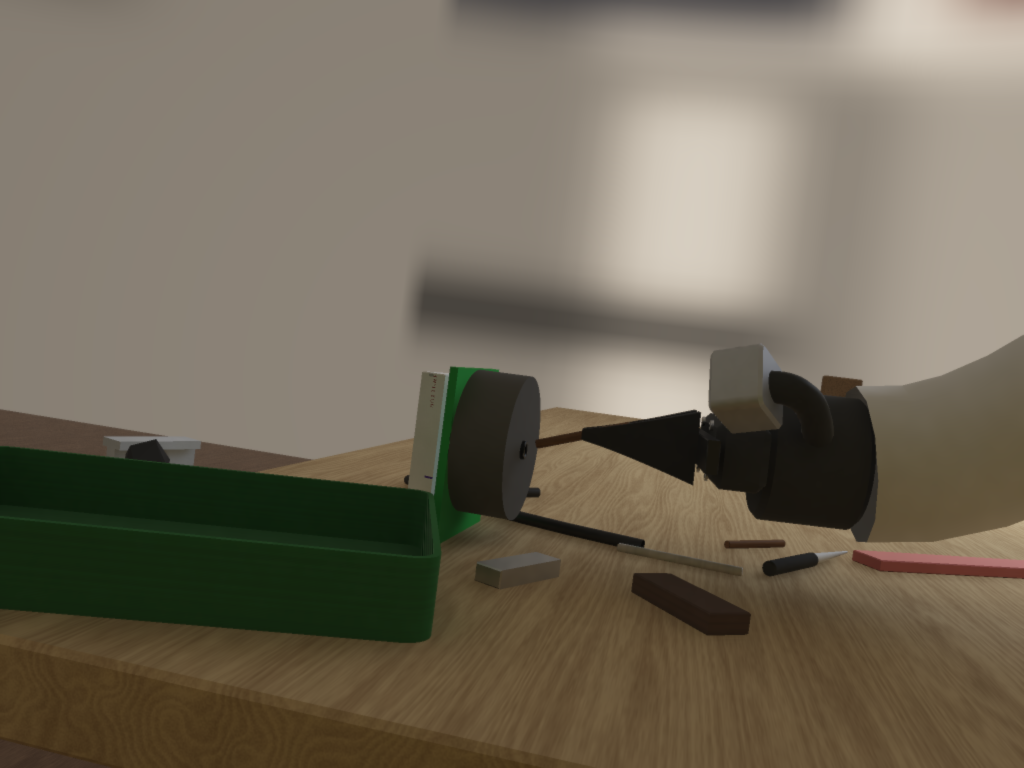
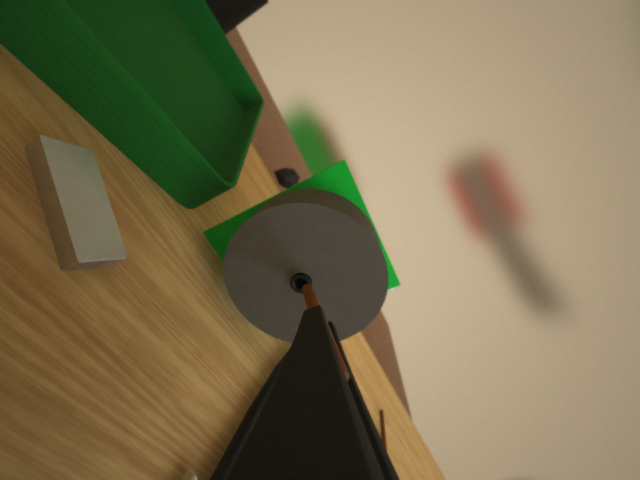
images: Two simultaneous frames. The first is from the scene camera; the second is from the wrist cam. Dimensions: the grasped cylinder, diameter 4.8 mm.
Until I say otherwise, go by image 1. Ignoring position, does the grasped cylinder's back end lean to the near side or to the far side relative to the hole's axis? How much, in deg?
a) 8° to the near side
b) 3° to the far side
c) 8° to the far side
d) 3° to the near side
d
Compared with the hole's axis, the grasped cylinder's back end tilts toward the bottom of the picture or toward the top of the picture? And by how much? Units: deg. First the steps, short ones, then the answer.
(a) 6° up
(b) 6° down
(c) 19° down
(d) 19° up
Tip at [536, 444]
20 mm back along its center line: [573, 437]
If it were straight, that would be at [574, 450]
The difference has a component of 12.7 px toward the top of the picture
At about 1.95 px/mm, that's 12.7 / 1.95 = 6.5 mm
Its back end leans asin(6.5 / 20) = 19° that way, so its tip points toward the bottom of the picture
So: d
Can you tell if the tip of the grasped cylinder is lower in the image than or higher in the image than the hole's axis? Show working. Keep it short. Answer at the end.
Tip at [536, 444], hole at [525, 450]
Gap along the axis ≈ 5.0 mm
Pushed straight in, it lands at [527, 442]
Its miss has a component of 7.6 px toward the top of the picture
Scale that way ≈ 1.93 px/mm
Offset = 7.6 / 1.93 = 3.9 mm
So: higher
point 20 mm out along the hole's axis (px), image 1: [563, 456]
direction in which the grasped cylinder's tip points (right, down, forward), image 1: [-0.95, 0.20, 0.25]
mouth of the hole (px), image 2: [300, 284]
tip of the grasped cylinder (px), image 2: [307, 288]
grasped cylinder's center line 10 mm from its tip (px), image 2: [311, 299]
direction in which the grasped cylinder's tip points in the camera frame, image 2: [-0.21, -0.24, 0.95]
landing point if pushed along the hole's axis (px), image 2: [308, 282]
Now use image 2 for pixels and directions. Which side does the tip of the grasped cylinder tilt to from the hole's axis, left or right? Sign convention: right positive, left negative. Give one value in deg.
-14
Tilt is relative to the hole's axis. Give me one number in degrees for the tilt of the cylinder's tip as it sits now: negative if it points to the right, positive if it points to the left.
+14°
